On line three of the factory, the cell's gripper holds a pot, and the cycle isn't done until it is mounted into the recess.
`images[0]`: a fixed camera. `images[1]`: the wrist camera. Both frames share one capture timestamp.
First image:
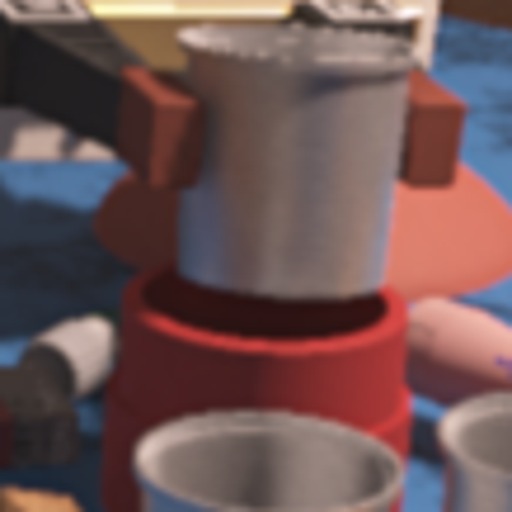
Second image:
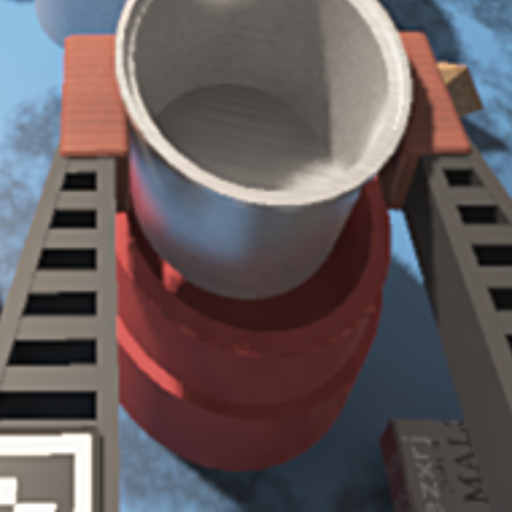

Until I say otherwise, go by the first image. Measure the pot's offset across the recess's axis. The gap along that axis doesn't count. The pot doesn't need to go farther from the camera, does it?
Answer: No, it doesn't.

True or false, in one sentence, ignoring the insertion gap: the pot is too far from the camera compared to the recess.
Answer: True, it is too far from the camera.

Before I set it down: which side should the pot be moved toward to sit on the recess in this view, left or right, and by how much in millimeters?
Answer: Left, 2.3 millimeters

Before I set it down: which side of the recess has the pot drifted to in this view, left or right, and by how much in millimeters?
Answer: Right, 2.3 millimeters

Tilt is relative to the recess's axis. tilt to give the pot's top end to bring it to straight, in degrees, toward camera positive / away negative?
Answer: +7°

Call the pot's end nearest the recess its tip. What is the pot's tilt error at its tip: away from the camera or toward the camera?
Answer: The tip is off by 7° toward the camera.
